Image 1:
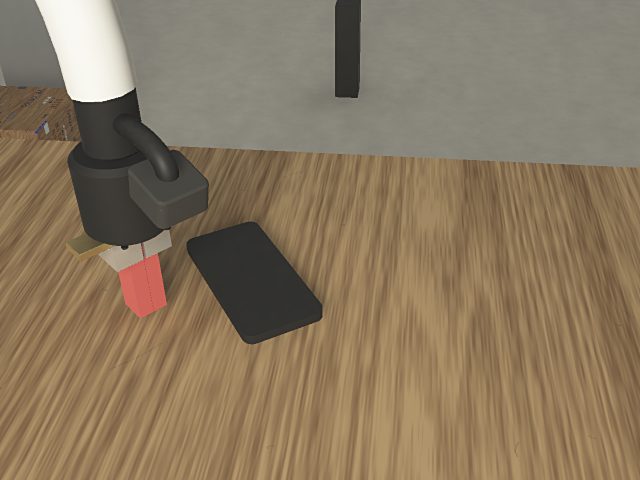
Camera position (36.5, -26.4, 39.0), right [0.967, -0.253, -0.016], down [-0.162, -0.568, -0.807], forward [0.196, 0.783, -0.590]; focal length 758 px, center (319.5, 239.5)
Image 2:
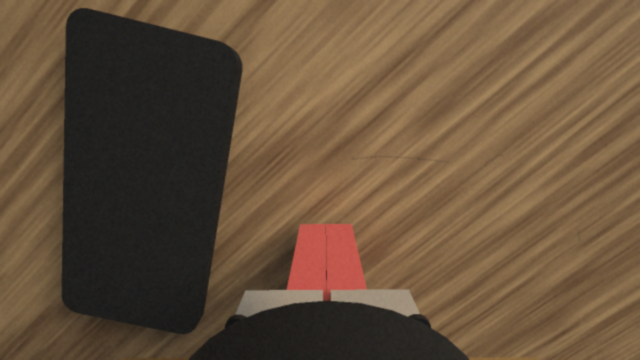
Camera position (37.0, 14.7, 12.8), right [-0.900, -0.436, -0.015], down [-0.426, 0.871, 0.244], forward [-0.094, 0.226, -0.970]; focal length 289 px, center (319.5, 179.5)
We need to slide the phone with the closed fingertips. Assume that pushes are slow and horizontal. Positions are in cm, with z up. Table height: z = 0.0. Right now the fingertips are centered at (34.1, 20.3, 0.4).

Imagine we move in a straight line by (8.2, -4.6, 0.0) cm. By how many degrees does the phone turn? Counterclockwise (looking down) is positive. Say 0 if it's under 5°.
20

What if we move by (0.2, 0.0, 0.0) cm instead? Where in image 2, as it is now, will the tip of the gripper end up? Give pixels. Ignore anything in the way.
(322, 244)
